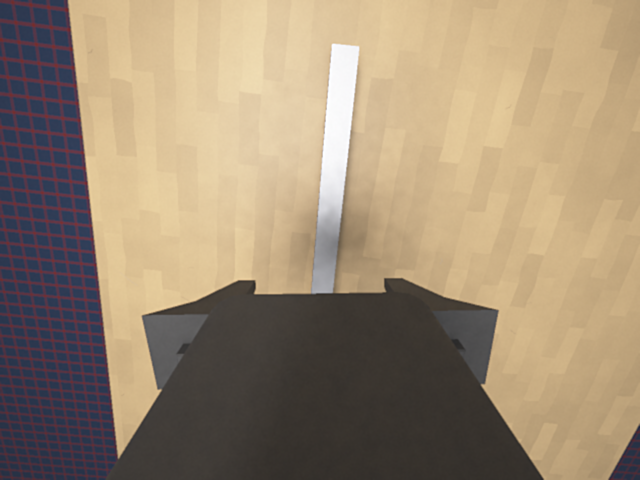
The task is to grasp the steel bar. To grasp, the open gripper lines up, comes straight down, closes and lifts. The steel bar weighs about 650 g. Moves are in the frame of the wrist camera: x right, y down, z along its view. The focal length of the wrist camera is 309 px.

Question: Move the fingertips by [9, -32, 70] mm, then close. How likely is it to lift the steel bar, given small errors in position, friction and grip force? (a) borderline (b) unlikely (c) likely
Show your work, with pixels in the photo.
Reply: Open fingertips: [289, 223] and [375, 222]
Their height above the table: 28 mm
Way in: clear.
Between the pads: nothing. They close 4 mm short of it.
Answer: b

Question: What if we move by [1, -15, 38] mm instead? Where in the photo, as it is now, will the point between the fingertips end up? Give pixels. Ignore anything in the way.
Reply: [321, 248]

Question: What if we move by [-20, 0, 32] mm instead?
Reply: [284, 274]
